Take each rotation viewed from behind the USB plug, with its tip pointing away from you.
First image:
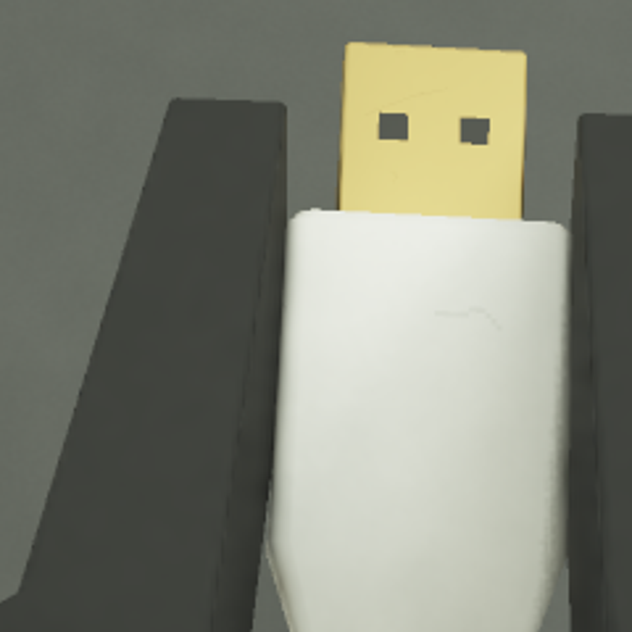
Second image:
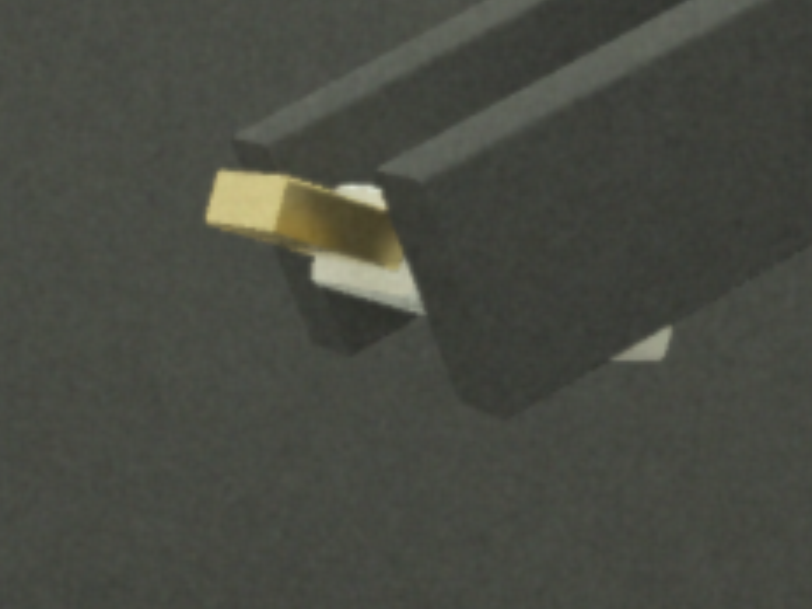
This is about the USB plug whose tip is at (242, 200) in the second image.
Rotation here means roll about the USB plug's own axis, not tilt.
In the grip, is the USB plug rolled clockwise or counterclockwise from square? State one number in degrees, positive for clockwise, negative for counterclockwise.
4
